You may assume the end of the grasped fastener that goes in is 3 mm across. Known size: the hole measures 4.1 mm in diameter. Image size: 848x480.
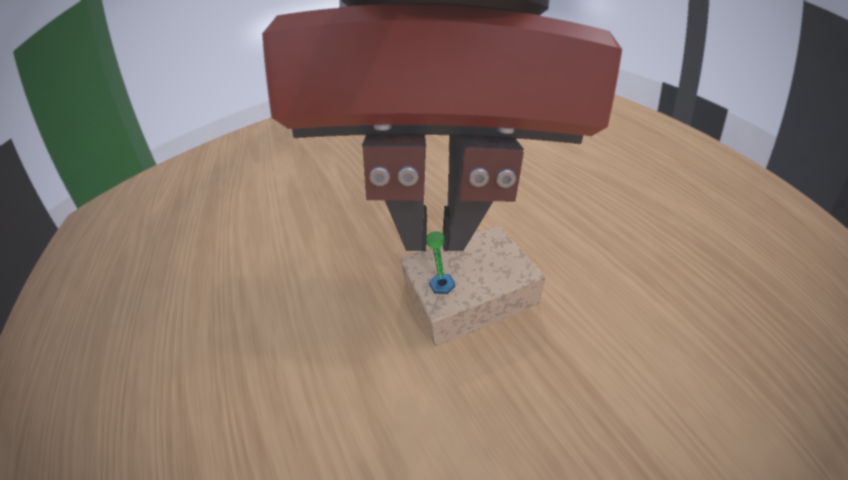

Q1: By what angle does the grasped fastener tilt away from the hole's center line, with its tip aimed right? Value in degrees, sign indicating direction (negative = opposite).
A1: 3
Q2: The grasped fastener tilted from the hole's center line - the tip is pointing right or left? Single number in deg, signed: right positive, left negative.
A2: 3
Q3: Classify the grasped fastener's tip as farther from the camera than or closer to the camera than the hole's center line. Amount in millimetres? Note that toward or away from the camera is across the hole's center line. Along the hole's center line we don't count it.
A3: Farther, 3.0 mm
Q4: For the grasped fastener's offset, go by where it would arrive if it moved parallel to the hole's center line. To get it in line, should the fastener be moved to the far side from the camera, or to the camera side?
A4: To the camera side, 3.0 mm.
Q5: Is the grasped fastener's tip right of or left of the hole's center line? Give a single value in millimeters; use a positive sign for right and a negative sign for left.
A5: -0.2
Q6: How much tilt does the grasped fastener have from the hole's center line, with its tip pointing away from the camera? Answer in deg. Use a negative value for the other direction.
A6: 0
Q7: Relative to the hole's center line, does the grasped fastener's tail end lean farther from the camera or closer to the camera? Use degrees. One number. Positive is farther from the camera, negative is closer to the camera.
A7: 0
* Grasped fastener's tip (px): (440, 274)
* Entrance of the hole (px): (442, 281)
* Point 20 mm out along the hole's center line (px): (439, 246)
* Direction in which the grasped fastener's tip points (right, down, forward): [0.15, 0.76, 0.64]
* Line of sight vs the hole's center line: 43°
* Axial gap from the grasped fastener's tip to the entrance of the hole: 1.1 mm
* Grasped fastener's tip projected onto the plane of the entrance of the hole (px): (441, 276)
